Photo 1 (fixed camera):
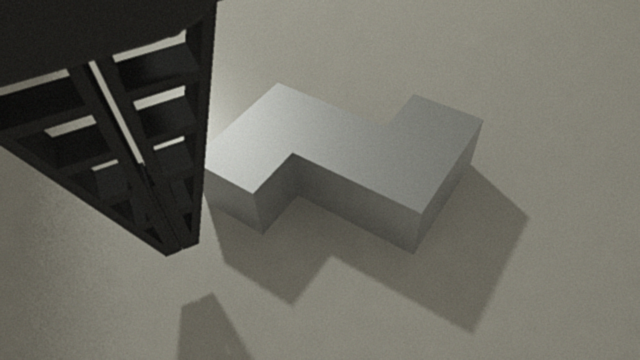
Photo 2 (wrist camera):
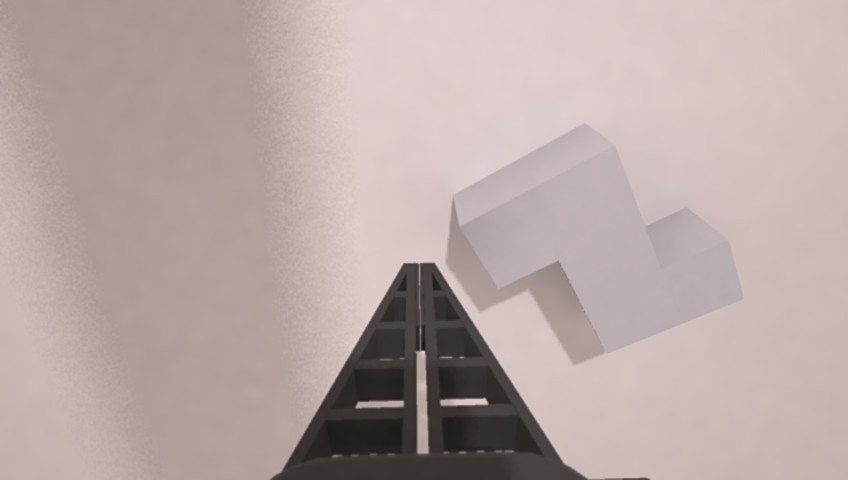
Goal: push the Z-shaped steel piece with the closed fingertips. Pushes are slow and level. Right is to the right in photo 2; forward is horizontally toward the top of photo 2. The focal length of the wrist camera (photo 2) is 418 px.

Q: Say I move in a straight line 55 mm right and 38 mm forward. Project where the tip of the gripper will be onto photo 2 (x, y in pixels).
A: [585, 178]

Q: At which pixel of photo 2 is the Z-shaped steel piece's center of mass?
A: [596, 246]

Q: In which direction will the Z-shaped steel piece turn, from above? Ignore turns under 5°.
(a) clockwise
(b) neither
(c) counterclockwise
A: a

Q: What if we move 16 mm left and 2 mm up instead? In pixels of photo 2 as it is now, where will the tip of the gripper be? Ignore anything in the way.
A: [375, 278]

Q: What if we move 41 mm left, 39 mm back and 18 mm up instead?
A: [312, 387]
